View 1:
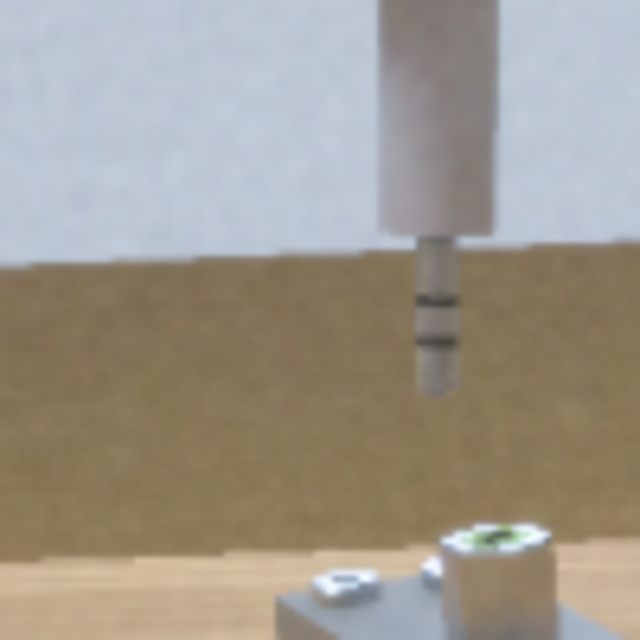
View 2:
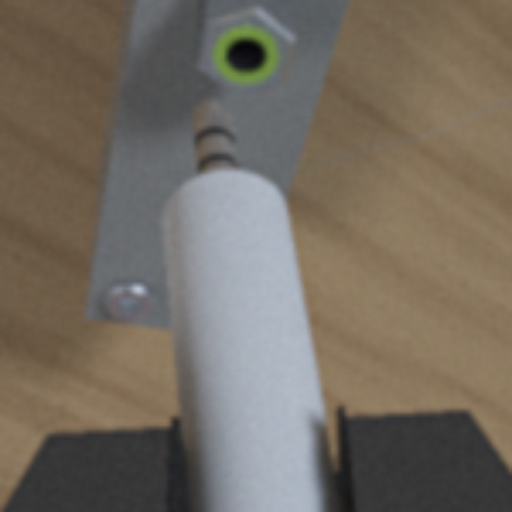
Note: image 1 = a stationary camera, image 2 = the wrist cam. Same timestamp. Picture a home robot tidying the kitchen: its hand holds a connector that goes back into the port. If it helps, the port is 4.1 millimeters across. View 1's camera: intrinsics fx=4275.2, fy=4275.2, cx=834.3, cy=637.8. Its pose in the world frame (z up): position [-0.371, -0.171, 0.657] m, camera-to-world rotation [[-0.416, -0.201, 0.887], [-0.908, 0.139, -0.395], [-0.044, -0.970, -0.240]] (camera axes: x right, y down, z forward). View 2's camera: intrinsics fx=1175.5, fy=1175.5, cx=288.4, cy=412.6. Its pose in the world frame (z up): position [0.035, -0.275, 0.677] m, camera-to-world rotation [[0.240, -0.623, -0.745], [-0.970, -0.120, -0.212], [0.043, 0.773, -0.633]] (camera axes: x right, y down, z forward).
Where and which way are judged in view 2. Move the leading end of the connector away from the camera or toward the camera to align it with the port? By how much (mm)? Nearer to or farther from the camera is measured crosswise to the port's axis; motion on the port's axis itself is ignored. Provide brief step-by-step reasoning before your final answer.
View 2: leading end at (210, 113), port at (246, 55)
View 1: leading end at (436, 395), port at (495, 537)
Let g be the gap along the axis, d the offset away from view 2's camera, and s the offset to the right in view 2
s ≈ -3.4 mm
In view 2 it looks 4.8 mm out along the axis: 0.56 g + 0.83 d + 0.02 s = 4.8
In view 1 it looks 12.5 mm out along the axis: 0.98 g - 0.18 d + 0.11 s = 12.5
Solving: g = 12.6 mm, d = -2.7 mm
Final answer: Away, 2.7 mm
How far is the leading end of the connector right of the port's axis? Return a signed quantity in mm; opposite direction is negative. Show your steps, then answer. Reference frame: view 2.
Leading end at (210, 113), port at (246, 55)
Gap along the axis ≈ 12.7 mm
Pushed straight in, it lands at (210, 31)
Its miss has a component of 35.2 px left
Scale that way ≈ 10.44 px/mm
Offset = 35.2 / 10.44 = 3.4 mm
Final answer: -3.4
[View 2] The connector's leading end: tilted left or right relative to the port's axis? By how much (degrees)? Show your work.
Leading end at (210, 113)
30 mm back along its center line: (245, 367)
If it were straight, that would be at (210, 368)
The difference has a component of 34.5 px right
At about 13.89 px/mm, that's 34.5 / 13.89 = 2.5 mm
Its rear end leans asin(2.5 / 30) = 5° that way, so its leading end points left
Final answer: Left, 5 deg
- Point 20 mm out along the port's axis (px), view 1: (481, 309)
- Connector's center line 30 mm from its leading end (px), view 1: (438, 42)
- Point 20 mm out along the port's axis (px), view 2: (250, 190)
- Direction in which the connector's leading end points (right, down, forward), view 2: [-0.12, -0.77, 0.62]
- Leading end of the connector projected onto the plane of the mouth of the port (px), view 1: (446, 539)
